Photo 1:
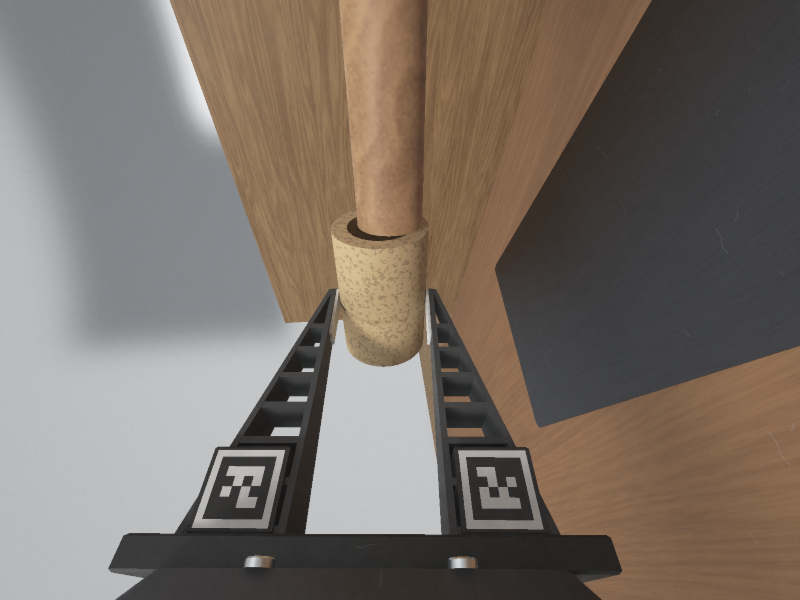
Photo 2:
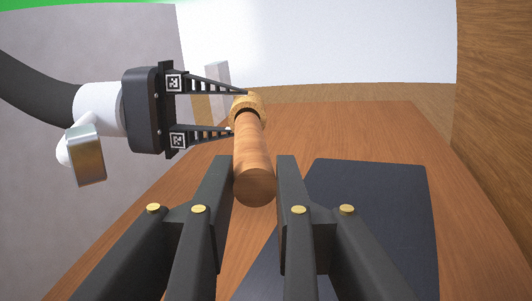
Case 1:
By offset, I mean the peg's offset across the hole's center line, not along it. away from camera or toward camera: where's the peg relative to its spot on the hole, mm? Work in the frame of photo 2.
away from camera, 3.1 mm

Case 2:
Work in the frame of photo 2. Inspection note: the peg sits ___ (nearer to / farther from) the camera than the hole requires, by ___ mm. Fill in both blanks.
Farther from, 3.1 mm

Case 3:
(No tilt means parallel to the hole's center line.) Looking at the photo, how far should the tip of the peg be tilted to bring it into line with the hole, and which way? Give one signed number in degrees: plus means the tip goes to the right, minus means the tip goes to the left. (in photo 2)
3.2°

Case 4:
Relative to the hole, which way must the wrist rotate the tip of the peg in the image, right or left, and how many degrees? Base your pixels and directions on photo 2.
Right, 3.2 degrees

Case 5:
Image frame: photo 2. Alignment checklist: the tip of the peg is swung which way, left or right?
left
